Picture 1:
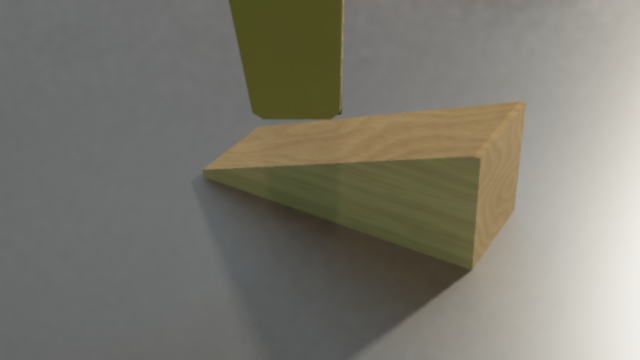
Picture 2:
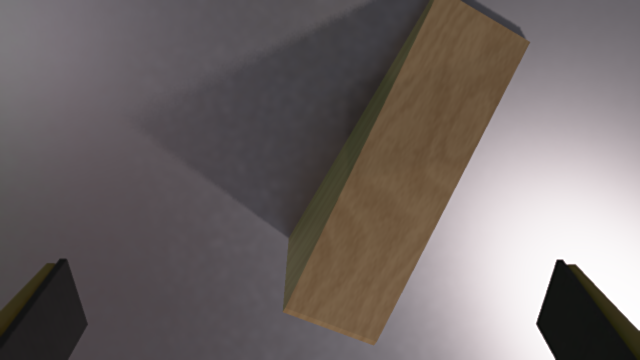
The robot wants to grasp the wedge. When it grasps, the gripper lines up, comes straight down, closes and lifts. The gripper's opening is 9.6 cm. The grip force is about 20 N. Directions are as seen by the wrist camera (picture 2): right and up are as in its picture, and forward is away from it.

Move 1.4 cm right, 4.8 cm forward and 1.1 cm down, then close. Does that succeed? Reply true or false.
false
